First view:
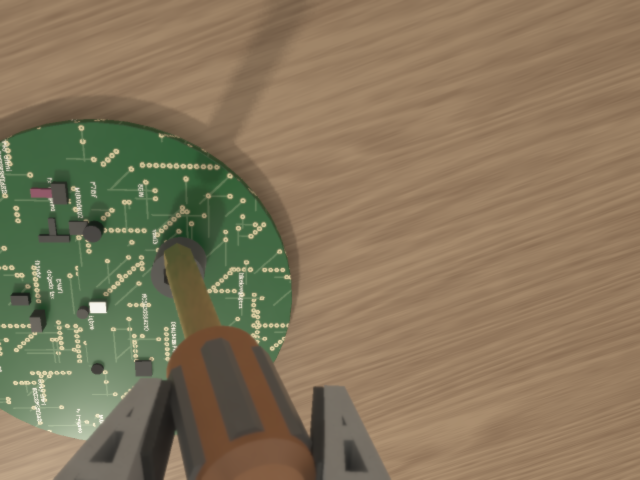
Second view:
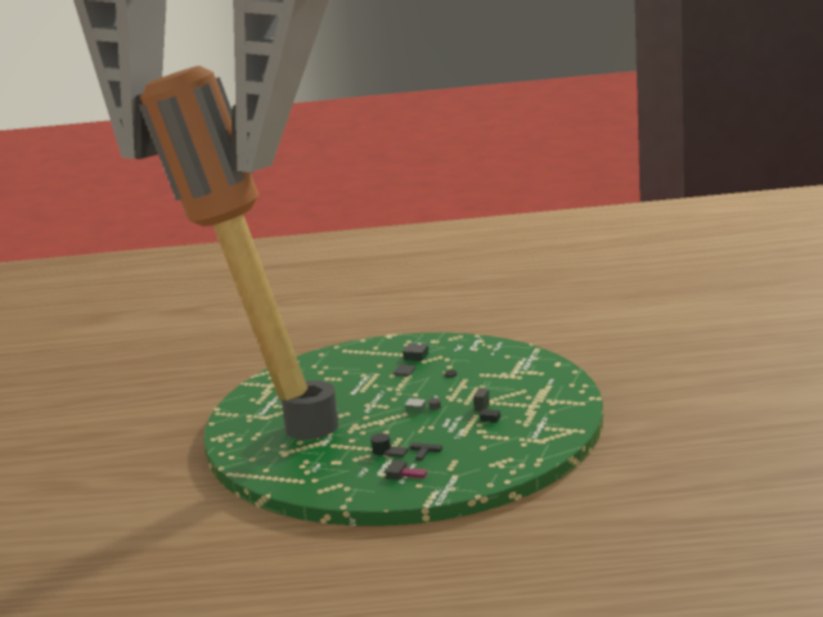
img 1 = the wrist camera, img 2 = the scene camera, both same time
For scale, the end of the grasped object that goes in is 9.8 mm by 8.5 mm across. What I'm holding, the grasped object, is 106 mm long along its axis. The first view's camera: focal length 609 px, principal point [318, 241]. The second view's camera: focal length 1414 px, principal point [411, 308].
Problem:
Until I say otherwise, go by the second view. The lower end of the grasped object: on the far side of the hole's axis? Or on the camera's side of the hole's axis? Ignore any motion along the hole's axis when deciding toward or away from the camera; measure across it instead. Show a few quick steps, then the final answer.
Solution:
The second view: tip at [293, 395], hole at [307, 391]
The first view: tip at [177, 255], hole at [177, 276]
Let g be the gap along the axis, d the offset away from the second view's camera, and s the offset to the right in the second view
s ≈ -4.5 mm
In the second view it looks -0.5 mm out along the axis: 0.91 g + 0.42 d = -0.5
In the first view it looks -1.6 mm across the axis (right is positive): 0.65 d - 0.76 s = -1.6
Solving: g = 3.0 mm, d = -7.7 mm
Answer: Camera's side
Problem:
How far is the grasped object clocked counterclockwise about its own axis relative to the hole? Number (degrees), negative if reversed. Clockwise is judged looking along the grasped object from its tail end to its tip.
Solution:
0
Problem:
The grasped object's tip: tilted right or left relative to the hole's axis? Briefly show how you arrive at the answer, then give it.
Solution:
Tip at [293, 395]
50 mm back along its center line: [239, 249]
If it were straight, that would be at [274, 246]
The difference has a component of 36.2 px left
At about 3.29 px/mm, that's 36.2 / 3.29 = 11.0 mm
Its tail end leans asin(11.0 / 50) = 13° that way, so its tip points right
Answer: Right
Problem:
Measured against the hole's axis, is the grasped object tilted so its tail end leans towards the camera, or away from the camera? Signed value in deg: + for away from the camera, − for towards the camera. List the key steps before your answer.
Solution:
If it were straight, the grasped object would be seen about 65° from end-on
It's seen about 72° from end-on
Its tail end leans 72 - 65 = 7° away from the camera, so its tip points towards the camera
Answer: +7
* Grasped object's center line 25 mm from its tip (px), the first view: [189, 291]
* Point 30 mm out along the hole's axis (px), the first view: [166, 322]
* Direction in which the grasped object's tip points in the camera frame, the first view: [-0.34, -0.39, 0.85]
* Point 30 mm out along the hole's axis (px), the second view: [296, 305]
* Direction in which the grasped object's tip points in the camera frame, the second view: [0.31, 0.91, 0.27]
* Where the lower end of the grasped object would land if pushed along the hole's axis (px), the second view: [294, 403]
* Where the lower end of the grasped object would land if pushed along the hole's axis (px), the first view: [178, 252]
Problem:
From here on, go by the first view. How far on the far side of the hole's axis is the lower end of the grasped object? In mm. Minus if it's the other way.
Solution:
-8.7
